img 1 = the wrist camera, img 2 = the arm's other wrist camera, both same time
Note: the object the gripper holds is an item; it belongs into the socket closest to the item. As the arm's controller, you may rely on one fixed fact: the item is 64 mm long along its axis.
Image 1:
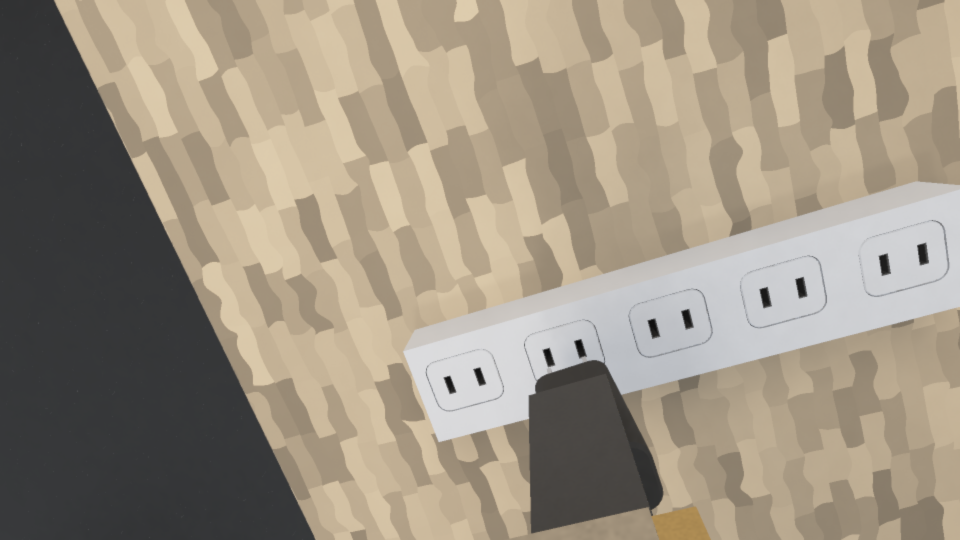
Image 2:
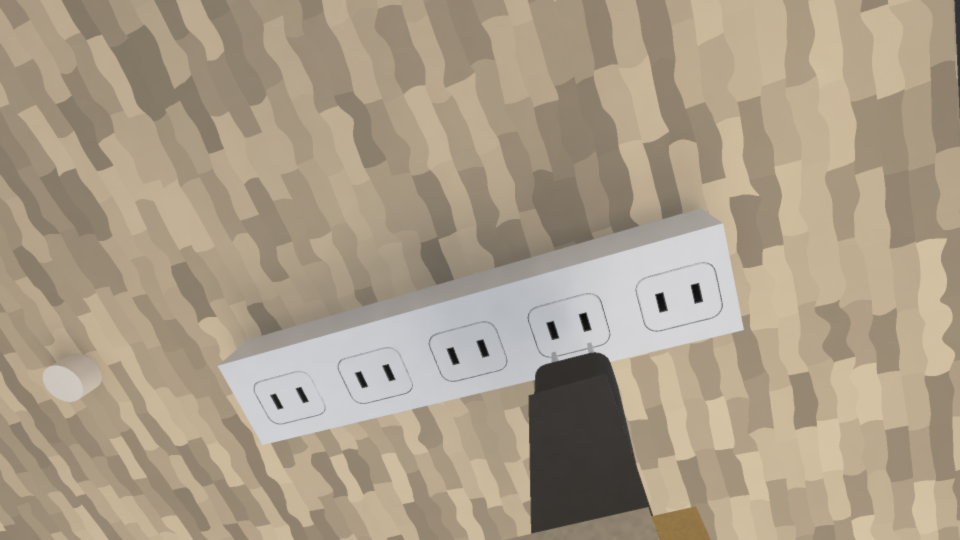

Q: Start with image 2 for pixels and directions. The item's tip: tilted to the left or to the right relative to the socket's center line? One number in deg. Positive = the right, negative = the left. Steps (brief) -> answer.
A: Tip at (573, 354)
10 mm back along its center line: (575, 370)
If it were straight, that would be at (576, 369)
The difference has a component of 1.0 px to the left
At about 3.07 px/mm, that's 1.0 / 3.07 = 0.3 mm
Its rear end leans asin(0.3 / 10) = 2° that way, so its tip points to the right
Answer: 2

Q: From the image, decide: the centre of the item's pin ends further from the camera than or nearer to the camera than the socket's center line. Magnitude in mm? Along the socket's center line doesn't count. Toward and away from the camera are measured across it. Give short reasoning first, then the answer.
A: Image 2: tip at (573, 354), socket at (568, 326)
Image 1: tip at (568, 370), socket at (564, 353)
Let g be the gap along the axis, d the offset away from image 2's camera, and s the offset to the right in image 2
s ≈ 0.2 mm
In image 2 it looks 9.9 mm out along the axis: 0.45 g + 0.9 d = 9.9
In image 1 it looks 5.9 mm out along the axis: 0.41 g - 0.91 d - 0.06 s = 5.9
Solving: g = 18.4 mm, d = 1.8 mm
Answer: further, 1.8 mm

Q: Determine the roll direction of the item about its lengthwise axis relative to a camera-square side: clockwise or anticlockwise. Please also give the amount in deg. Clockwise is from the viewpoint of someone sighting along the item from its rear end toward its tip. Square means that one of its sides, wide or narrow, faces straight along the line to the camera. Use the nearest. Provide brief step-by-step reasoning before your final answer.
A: Across its tip, its midline runs from (554, 359) to (593, 349)
Square to the camera, that would run from (553, 355) to (594, 353)
So it's rolled about 12° anticlockwise
Answer: anticlockwise, 12 deg

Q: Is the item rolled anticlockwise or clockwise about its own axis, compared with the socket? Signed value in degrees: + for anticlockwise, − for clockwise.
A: 2
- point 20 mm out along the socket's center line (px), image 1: (570, 376)
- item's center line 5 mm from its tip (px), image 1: (570, 376)
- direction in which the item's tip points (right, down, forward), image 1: [0.04, -0.23, 0.97]
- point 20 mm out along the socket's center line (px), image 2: (572, 352)
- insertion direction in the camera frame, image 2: [0.10, -0.34, 0.94]
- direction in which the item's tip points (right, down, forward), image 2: [0.13, -0.35, 0.93]
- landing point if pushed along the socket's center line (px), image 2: (569, 330)
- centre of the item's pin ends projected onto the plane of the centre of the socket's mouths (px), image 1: (563, 349)
